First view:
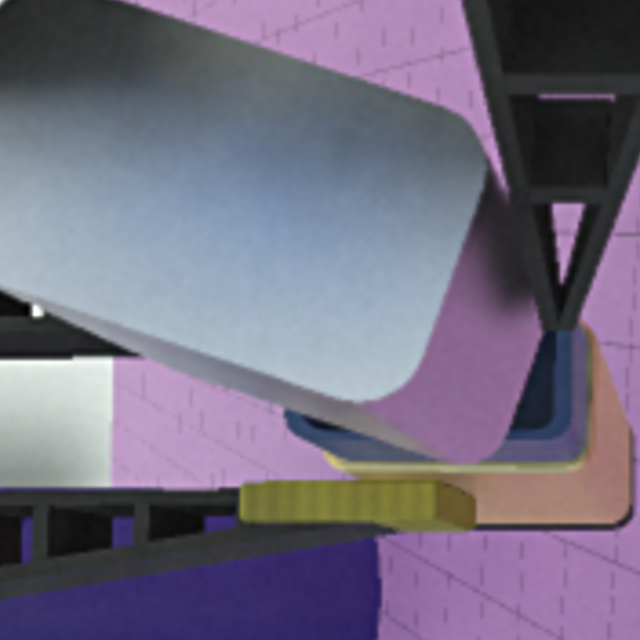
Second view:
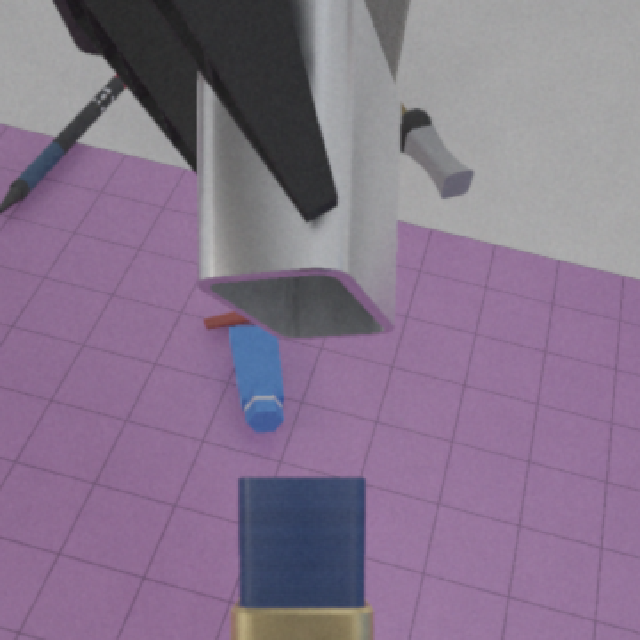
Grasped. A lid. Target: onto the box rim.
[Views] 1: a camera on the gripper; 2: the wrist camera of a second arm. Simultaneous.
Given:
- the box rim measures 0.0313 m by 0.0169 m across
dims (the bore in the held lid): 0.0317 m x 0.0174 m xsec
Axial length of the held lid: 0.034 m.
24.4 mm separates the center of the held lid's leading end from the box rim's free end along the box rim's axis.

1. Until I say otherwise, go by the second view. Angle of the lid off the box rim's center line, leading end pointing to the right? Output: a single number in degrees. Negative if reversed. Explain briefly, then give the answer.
Leading end at (305, 311)
30 mm back along its center line: (309, 92)
If it were straight, that would be at (305, 93)
The difference has a component of 3.6 px to the right
At about 7.09 px/mm, that's 3.6 / 7.09 = 0.5 mm
Its rear end leans asin(0.5 / 30) = 1° that way, so its leading end points to the left
So: -1

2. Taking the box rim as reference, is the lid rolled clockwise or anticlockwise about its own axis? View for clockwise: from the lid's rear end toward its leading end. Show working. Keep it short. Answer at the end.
Across its leading end, its midline runs from (240, 316) to (375, 306)
Matched to the box rim, that would run from (234, 310) to (376, 312)
So it's rolled about 19° clockwise
So: Clockwise

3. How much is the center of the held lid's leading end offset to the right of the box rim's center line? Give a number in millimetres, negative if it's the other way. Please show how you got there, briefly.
Leading end at (305, 311), box rim at (302, 482)
Gap along the axis ≈ 24.4 mm
Pushed straight on, it lands at (305, 481)
Its miss has a component of 3.4 px to the right
Scale that way ≈ 6.73 px/mm
Offset = 3.4 / 6.73 = 0.5 mm
So: 0.5

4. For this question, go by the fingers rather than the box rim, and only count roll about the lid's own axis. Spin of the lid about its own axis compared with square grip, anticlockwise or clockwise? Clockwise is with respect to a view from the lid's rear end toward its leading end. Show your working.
Across its leading end, its midline runs from (240, 316) to (375, 306)
Square in the fingers, that would run from (234, 310) to (376, 312)
So it's rolled about 19° clockwise
So: Clockwise

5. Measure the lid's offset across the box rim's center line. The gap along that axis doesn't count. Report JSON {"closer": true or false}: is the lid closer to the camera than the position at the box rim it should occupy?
{"closer": true}
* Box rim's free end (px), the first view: (429, 362)
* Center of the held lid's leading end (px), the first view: (348, 310)
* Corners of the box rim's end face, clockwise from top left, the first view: (288, 286), (573, 287), (571, 439), (283, 439)
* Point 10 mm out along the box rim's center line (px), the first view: (408, 341)
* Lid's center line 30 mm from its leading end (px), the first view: (225, 207)
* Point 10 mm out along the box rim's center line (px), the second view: (302, 414)
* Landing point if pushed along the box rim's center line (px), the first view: (409, 367)
